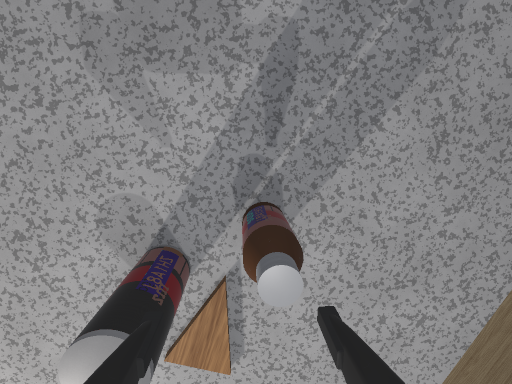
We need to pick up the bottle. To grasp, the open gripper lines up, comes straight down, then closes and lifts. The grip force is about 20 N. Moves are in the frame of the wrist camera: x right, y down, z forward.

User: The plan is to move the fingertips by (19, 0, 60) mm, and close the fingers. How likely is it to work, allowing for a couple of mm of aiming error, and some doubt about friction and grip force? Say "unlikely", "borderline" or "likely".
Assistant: borderline
